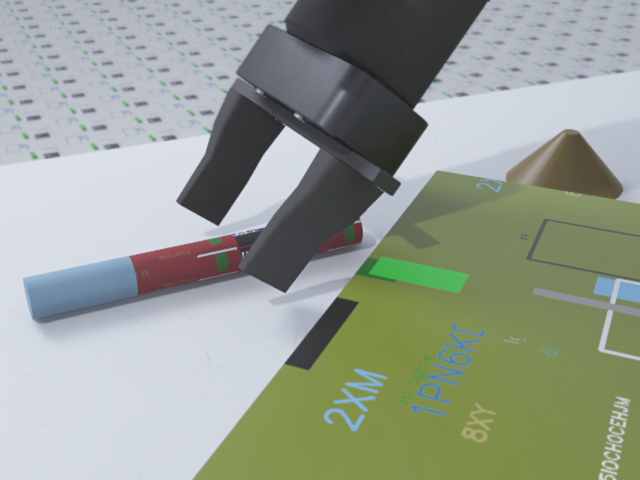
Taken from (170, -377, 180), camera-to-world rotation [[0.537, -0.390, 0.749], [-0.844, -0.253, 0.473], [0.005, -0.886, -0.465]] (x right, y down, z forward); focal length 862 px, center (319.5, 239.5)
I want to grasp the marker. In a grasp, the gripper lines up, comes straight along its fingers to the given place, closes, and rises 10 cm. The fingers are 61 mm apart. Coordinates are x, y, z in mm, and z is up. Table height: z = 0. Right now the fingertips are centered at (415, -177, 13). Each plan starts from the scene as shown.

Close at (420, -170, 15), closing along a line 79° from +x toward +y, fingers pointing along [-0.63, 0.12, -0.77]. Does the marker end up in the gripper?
Yes.

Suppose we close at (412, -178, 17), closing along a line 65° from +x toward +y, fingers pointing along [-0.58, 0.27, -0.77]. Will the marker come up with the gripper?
Yes.

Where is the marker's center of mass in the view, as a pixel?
(203, 260)

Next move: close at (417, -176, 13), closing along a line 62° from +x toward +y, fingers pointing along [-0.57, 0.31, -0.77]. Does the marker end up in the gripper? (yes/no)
yes

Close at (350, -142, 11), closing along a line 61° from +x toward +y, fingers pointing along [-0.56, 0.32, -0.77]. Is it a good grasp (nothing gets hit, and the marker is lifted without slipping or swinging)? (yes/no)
yes

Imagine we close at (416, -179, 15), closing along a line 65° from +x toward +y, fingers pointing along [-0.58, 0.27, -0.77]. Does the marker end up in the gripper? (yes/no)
yes

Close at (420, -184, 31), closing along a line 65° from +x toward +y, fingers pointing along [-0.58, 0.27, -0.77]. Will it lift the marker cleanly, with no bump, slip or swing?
No

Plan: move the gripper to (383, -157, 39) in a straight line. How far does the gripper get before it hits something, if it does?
All the way

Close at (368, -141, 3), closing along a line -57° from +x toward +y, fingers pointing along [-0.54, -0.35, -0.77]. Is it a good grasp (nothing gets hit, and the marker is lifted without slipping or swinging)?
No.
